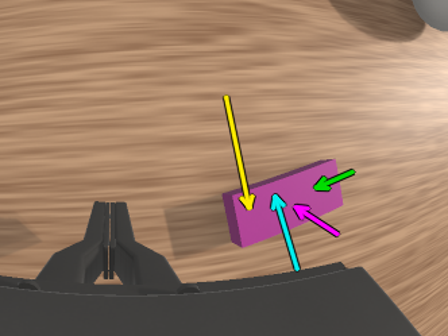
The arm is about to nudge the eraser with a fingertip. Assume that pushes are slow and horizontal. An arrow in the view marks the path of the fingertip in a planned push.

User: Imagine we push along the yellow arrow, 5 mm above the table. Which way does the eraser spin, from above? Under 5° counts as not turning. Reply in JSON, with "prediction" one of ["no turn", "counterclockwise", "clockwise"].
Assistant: {"prediction": "counterclockwise"}
